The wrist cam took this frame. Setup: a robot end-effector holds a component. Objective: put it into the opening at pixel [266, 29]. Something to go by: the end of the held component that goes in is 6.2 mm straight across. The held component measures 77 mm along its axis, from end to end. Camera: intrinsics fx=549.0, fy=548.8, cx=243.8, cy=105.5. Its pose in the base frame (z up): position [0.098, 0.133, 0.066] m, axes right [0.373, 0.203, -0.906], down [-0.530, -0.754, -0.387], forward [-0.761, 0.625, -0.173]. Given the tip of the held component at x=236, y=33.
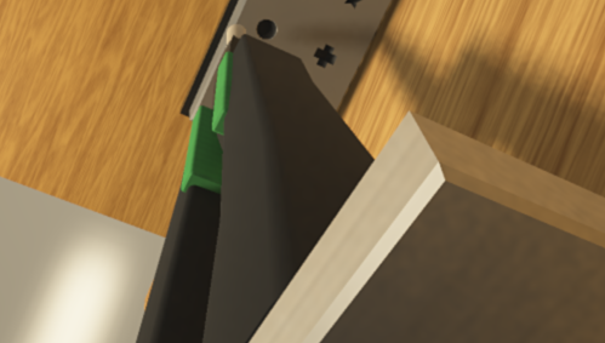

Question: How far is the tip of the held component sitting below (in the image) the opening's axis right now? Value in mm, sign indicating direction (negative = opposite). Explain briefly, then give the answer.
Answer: Tip at x=236, y=33, opening at x=266, y=29
Gap along the axis ≈ 6.0 mm
Pushed straight in, it lands at x=235, y=31
Its miss has a component of 1.8 px toward the bottom of the picture
Scale that way ≈ 3.06 px/mm
Offset = 1.8 / 3.06 = 0.6 mm
=> +0.6
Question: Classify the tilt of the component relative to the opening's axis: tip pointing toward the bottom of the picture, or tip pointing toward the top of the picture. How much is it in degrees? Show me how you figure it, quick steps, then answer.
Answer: Tip at x=236, y=33
10 mm back along its center line: x=236, y=42
If it were straight, that would be at x=239, y=36
The difference has a component of 6.0 px toward the bottom of the picture
At about 3.33 px/mm, that's 6.0 / 3.33 = 1.8 mm
Its back end leans asin(1.8 / 10) = 10° that way, so its tip points toward the top of the picture
=> Up, 10 degrees
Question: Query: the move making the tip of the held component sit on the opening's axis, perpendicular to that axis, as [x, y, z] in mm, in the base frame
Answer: [3.7, 3.2, -9.2]
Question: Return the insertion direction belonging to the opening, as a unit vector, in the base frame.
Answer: [-0.65, 0.76, 0.00]
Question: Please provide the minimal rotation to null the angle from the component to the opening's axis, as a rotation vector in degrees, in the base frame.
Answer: [-1, 0, 11]
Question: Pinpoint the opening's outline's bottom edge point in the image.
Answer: x=266, y=39
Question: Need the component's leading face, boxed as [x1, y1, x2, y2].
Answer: [226, 23, 246, 42]
